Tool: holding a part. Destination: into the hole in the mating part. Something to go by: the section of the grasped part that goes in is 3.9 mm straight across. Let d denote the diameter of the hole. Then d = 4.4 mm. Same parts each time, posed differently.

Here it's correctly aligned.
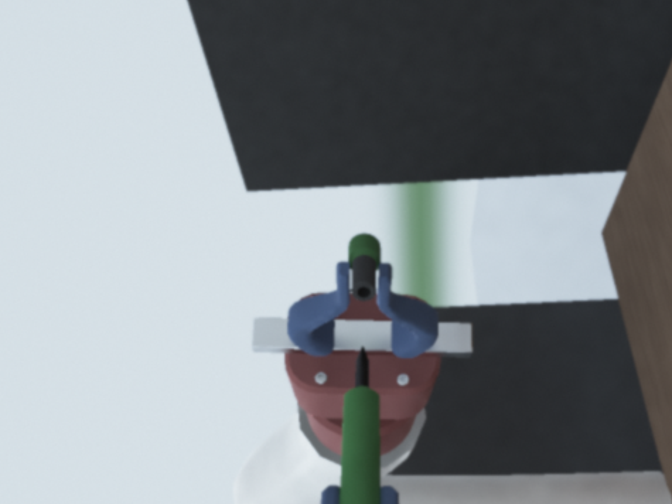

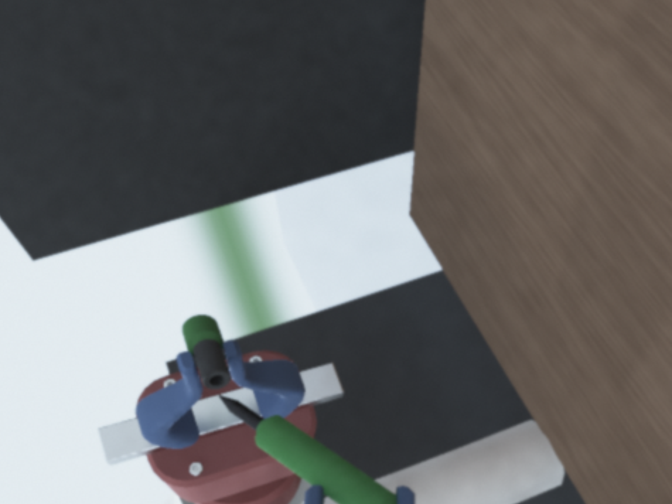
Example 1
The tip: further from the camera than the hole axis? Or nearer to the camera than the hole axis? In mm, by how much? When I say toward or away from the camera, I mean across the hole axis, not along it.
Nearer, 1.9 mm
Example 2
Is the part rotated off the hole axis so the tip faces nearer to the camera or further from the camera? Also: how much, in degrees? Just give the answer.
Further, 2 degrees
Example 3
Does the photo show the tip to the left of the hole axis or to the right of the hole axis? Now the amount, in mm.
Left, 0.8 mm
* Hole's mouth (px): (217, 380)
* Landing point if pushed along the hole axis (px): (213, 377)

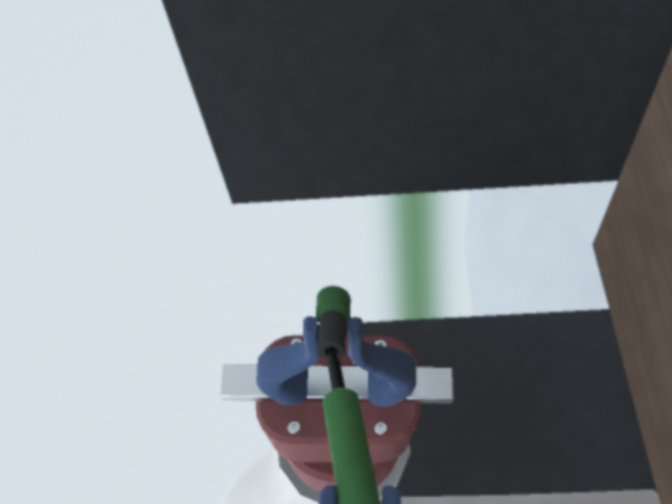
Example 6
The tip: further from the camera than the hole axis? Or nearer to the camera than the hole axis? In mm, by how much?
Nearer, 1.3 mm
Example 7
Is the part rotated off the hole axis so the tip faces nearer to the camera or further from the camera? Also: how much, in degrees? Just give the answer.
Further, 1 degree
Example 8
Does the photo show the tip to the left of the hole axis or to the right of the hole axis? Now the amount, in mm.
Left, 0.1 mm
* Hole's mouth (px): (331, 351)
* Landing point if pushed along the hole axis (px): (331, 348)

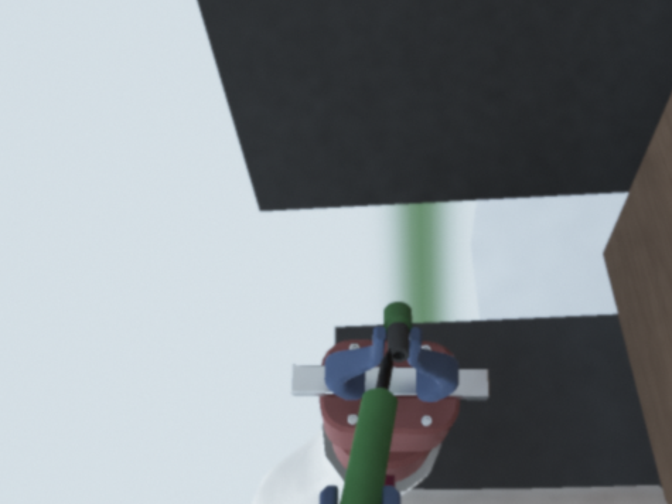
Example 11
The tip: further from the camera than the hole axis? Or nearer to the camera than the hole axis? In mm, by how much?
Nearer, 30.1 mm
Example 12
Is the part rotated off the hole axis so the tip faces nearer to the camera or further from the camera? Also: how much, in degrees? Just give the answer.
Further, 1 degree
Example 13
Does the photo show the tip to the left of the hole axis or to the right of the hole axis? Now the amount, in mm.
Left, 2.9 mm
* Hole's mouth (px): (398, 355)
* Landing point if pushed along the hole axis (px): (388, 291)

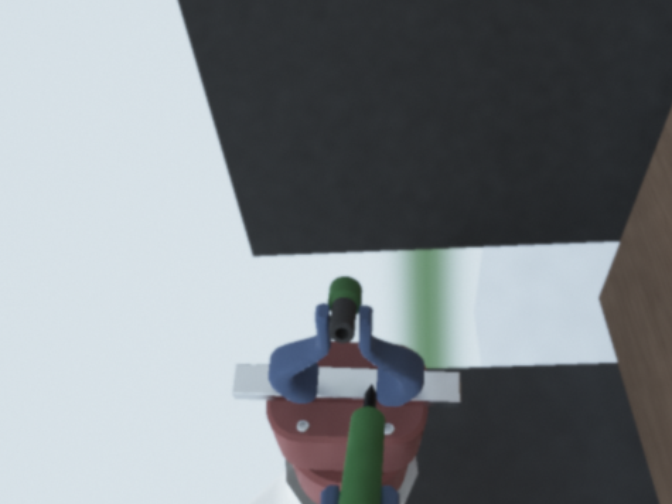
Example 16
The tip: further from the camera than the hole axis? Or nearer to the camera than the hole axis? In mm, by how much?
Further, 12.7 mm
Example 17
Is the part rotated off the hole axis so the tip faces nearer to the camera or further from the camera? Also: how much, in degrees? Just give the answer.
Further, 12 degrees
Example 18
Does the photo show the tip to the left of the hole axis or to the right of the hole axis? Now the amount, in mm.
Right, 10.1 mm
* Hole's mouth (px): (341, 333)
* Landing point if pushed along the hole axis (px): (372, 366)

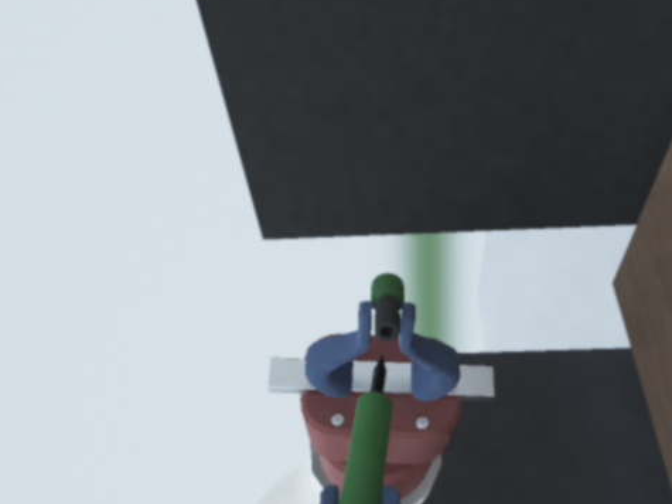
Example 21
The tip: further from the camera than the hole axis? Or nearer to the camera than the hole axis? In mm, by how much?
Further, 1.9 mm
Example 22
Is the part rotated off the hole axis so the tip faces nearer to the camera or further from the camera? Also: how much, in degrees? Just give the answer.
0 degrees
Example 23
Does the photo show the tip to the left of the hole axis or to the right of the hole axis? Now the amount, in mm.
Left, 1.4 mm
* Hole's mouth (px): (387, 331)
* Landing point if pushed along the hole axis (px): (382, 336)

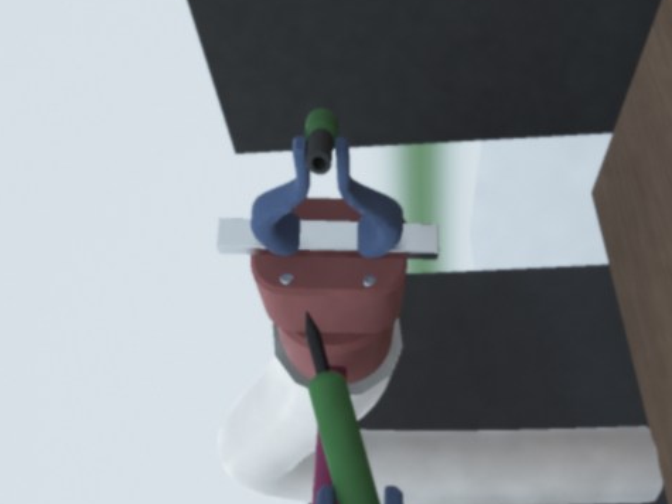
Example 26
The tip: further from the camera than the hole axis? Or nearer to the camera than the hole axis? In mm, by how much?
Further, 2.5 mm
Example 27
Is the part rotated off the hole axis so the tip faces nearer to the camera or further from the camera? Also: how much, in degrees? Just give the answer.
Nearer, 22 degrees
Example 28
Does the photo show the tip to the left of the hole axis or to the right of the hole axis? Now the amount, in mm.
Right, 0.6 mm
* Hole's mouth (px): (318, 163)
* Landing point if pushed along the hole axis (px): (320, 171)

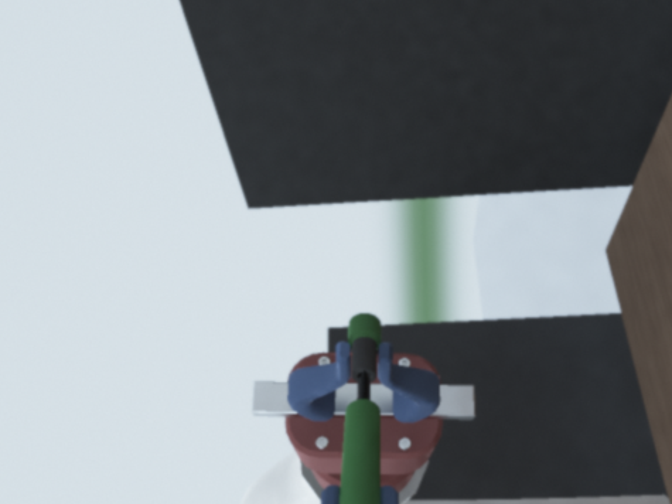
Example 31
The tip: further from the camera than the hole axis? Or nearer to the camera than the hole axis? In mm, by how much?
Nearer, 3.0 mm
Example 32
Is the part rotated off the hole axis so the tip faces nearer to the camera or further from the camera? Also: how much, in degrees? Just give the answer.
Further, 12 degrees
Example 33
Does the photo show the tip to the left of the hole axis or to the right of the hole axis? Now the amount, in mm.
Right, 0.1 mm
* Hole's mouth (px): (364, 376)
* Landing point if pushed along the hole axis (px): (364, 370)
